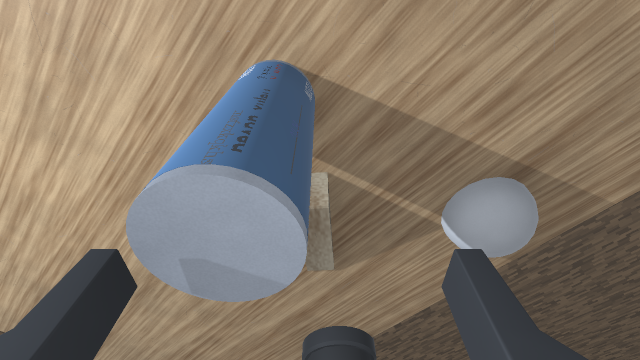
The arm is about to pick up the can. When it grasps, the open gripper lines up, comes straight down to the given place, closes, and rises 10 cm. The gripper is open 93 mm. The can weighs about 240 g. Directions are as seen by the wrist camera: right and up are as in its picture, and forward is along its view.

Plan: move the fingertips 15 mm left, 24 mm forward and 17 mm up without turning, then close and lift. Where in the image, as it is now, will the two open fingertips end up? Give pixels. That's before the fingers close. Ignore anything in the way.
(128, 204) and (378, 203)

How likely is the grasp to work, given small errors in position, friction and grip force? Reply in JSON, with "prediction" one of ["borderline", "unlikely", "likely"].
{"prediction": "likely"}
